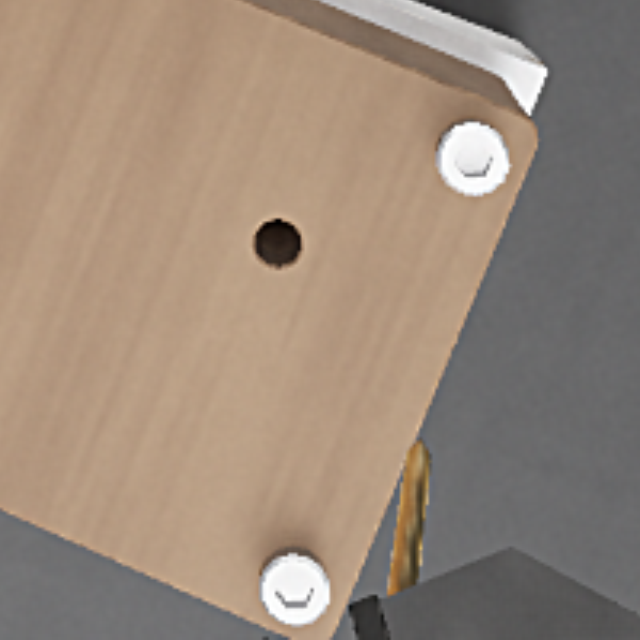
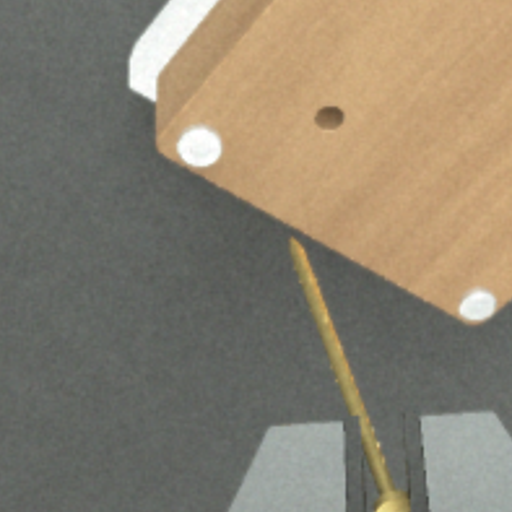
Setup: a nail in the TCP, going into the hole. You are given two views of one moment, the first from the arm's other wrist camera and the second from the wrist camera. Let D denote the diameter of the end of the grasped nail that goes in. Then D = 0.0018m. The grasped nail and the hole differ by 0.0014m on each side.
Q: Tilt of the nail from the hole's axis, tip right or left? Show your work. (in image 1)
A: Tip at x=420, y=441
20 mm back along its center line: x=402, y=588
If it were straight, that would be at x=451, y=578
The difference has a component of 49.8 px left
At about 15.93 px/mm, that's 49.8 / 15.93 = 3.1 mm
Its back end leans asin(3.1 / 20) = 9° that way, so its tip points right
So: right
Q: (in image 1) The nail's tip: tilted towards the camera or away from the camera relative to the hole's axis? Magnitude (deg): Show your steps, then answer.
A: If it were straight, the nail would be seen about 24° from end-on
It's seen about 26° from end-on
Its back end leans 26 - 24 = 2° away from the camera, so its tip points towards the camera
So: towards, 2 degrees
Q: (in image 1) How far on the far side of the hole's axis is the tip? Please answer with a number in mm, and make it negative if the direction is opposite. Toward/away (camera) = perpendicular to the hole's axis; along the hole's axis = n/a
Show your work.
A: Image 1: tip at x=420, y=441, hole at x=277, y=243
Image 2: tip at x=291, y=238, hole at x=329, y=119
Let g be the gap along the axis, d the offset away from image 1's camera, and s the offset to the right in image 1
s ≈ 9.7 mm
In image 1 it looks 14.3 mm out along the axis: 0.3 g + 0.95 d - 0.09 s = 14.3
In image 2 it looks 13.9 mm out along the axis: 0.58 g - 0.77 d - 0.26 s = 13.9
Solving: g = 34.9 mm, d = 5.0 mm
So: 5.0
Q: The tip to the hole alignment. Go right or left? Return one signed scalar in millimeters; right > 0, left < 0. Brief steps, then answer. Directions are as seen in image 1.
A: Tip at x=420, y=441, hole at x=277, y=243
Gap along the axis ≈ 34.9 mm
Pushed straight in, it lands at x=385, y=283
Its miss has a component of 101.5 px right
Scale that way ≈ 10.43 px/mm
Offset = 101.5 / 10.43 = 9.7 mm
So: -9.7
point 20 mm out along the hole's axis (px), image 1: x=280, y=318
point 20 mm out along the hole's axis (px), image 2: x=344, y=200
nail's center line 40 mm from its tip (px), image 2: x=383, y=480
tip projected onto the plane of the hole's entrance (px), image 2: x=271, y=86
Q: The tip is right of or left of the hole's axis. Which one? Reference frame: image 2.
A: left
